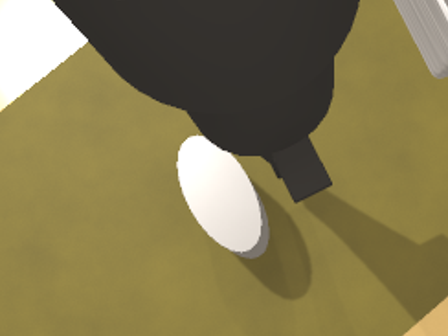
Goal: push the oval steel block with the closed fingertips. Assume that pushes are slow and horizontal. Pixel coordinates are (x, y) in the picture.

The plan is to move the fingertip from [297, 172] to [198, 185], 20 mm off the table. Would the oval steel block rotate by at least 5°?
Yes
